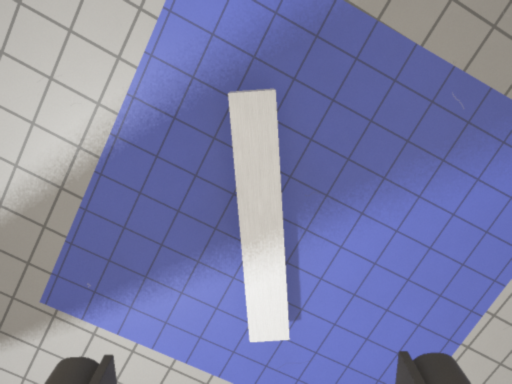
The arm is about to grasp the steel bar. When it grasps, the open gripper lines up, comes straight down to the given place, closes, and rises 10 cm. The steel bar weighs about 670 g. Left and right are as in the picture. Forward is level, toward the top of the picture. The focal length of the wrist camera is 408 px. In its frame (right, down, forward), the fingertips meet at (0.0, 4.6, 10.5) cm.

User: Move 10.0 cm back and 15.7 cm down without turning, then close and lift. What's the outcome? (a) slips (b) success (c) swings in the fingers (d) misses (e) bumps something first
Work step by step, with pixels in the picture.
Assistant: Open fingertips: (203, 332) and (307, 331)
Their height above the table: 0.9 cm
Way in: clear.
The fingers overlap it by 1.1 cm from their tips.
Width at the pads: 2.5 cm
Once gripped, the pads press on it head-on.
Weight: about 670 g
Center of mass: (261, 222), 8.0 cm horizontally from the middle of where it's gripped
That's more twist than the pads can resist.
Answer: c

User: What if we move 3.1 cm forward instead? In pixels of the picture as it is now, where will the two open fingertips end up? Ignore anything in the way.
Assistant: (103, 259) and (409, 256)

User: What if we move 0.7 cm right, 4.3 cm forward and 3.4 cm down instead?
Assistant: (160, 177) and (394, 175)
